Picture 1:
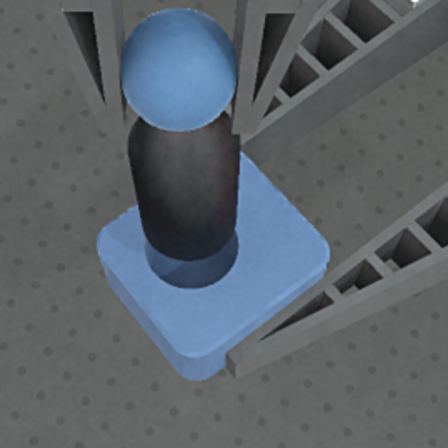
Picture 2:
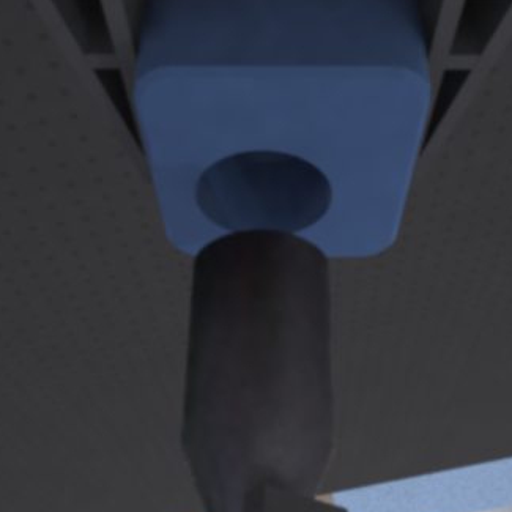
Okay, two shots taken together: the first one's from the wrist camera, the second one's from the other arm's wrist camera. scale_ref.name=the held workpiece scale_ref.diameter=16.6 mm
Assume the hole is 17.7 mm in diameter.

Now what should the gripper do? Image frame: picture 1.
It's lined up and straight, so guide it straight in.
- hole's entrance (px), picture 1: (191, 245)
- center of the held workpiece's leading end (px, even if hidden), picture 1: (189, 219)
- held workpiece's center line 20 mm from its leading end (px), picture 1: (184, 156)
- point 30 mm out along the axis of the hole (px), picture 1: (185, 158)
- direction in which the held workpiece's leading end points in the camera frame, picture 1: [0.05, 0.38, 0.92]
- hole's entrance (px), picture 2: (263, 197)
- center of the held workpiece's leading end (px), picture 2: (261, 266)
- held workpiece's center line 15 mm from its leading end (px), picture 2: (259, 379)
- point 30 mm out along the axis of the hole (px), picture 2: (259, 416)
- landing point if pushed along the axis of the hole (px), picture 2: (262, 197)
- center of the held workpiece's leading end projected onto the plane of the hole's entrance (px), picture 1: (190, 245)
